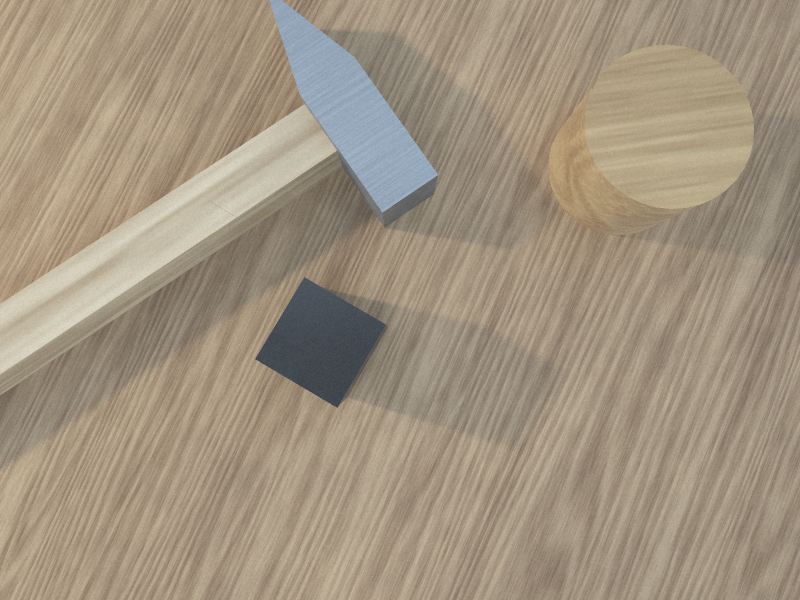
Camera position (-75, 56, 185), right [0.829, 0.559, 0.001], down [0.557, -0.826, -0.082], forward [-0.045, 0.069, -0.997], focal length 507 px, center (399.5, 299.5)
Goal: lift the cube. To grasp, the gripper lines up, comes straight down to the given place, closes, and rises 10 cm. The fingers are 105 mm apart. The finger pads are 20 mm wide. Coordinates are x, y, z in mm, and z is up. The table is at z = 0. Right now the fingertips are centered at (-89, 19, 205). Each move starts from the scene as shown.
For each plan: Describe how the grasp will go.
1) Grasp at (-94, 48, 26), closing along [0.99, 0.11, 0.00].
It's held firmly, and lifts cleanly.
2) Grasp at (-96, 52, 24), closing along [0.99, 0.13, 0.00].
It's held firmly, and lifts cleanly.
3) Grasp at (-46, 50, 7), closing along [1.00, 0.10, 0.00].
A finger hits the cube on the way in.
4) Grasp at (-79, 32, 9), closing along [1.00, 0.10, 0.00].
It's held firmly, and lifts cleanly.
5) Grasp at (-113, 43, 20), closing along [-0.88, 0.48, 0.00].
It's held firmly, and lifts cleanly.
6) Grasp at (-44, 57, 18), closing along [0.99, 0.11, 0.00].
A finger hits the cube on the way in.
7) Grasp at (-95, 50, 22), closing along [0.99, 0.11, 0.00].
It's held firmly, and lifts cleanly.
